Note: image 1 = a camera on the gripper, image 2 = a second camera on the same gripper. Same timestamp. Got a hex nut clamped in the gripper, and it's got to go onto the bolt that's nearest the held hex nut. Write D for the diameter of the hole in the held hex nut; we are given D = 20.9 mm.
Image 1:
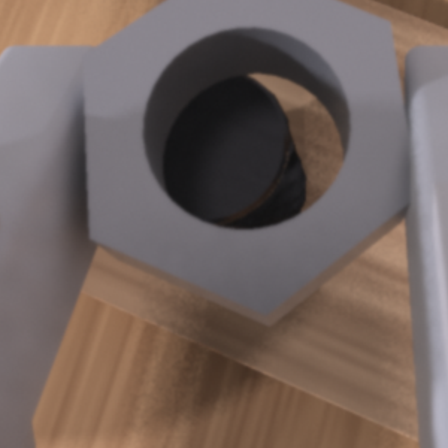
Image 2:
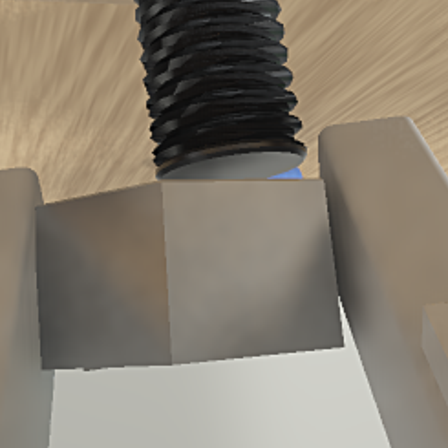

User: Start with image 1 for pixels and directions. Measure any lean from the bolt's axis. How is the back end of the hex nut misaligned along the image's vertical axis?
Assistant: Tilted up
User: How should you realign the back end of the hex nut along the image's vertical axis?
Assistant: Tilt it down
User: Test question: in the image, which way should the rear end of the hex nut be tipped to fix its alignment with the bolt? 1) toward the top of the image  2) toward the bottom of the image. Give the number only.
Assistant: 2
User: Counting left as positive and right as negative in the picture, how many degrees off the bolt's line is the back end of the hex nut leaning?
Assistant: -3.5°
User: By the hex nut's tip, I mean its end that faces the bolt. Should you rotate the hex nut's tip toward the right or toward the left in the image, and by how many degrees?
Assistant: Toward the right, 3.5°
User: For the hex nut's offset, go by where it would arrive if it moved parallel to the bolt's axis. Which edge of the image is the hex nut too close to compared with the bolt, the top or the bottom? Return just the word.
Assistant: bottom
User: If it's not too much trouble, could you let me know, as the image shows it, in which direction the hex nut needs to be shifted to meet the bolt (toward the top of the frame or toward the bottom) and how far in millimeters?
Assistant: Toward the top of the frame, 3 mm
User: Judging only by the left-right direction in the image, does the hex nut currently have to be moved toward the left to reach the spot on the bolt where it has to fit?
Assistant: Yes
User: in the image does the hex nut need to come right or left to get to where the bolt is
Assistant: left
